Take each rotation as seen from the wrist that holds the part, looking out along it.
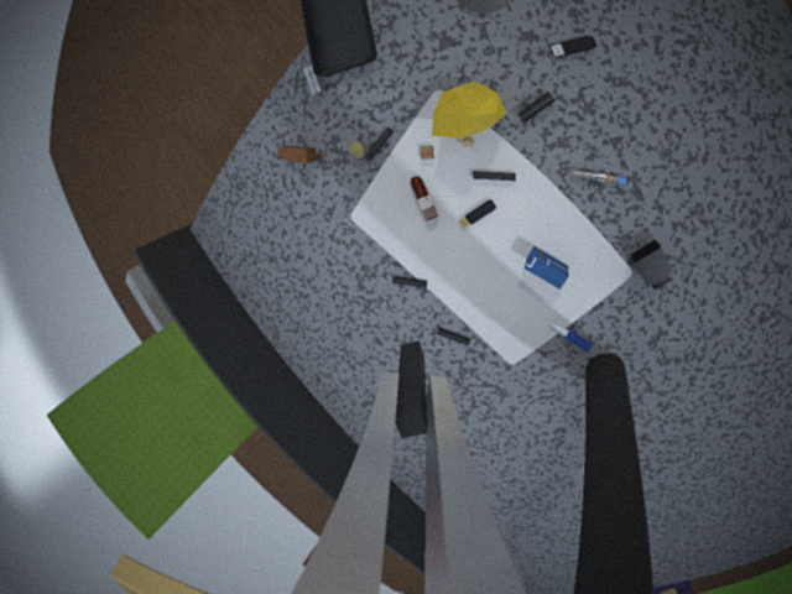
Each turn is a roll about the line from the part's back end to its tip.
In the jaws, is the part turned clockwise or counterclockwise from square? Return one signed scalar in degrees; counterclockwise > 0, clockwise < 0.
23
